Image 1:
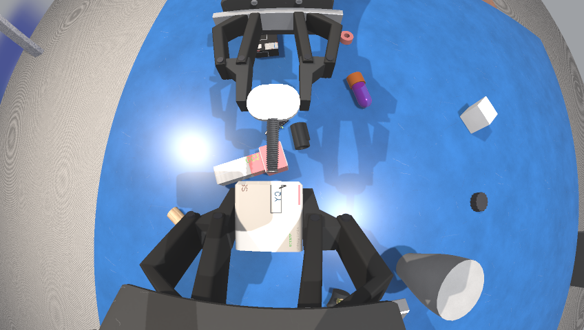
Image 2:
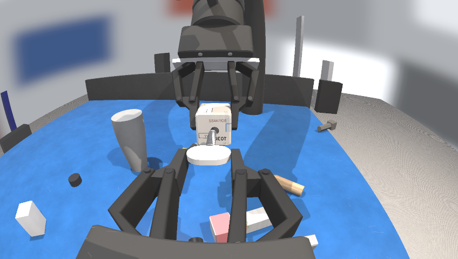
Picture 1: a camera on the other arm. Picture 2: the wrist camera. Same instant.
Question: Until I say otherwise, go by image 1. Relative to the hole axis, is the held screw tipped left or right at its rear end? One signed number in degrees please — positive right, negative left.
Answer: 0
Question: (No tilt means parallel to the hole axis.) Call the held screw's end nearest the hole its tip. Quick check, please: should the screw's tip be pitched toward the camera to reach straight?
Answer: Yes
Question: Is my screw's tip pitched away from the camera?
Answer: Yes.
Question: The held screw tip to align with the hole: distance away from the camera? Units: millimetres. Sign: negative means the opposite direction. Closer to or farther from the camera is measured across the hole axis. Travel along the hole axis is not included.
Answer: 0
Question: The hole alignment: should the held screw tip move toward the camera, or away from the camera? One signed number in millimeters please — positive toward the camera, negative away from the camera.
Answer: 0
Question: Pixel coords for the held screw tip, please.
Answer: (272, 172)
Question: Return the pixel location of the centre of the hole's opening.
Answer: (269, 182)
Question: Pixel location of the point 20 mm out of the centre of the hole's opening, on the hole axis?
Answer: (269, 150)
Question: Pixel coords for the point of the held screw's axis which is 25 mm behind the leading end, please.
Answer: (272, 131)
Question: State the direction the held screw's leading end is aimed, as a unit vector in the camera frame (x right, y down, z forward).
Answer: [0.00, 1.00, -0.10]
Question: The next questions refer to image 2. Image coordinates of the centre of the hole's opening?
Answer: (214, 130)
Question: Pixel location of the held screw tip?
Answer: (212, 133)
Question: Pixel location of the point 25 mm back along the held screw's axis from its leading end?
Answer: (210, 144)
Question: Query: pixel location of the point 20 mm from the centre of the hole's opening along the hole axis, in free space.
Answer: (213, 139)
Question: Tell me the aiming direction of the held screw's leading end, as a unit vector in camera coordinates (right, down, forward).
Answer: [-0.02, -0.33, 0.94]
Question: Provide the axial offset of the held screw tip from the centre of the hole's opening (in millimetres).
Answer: 6 mm
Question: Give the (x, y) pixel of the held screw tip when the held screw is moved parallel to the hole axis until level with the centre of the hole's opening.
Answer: (212, 130)
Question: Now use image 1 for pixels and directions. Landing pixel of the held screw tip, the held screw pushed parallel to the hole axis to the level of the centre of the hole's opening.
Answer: (272, 182)
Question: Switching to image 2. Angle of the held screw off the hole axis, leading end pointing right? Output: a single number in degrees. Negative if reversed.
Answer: 0
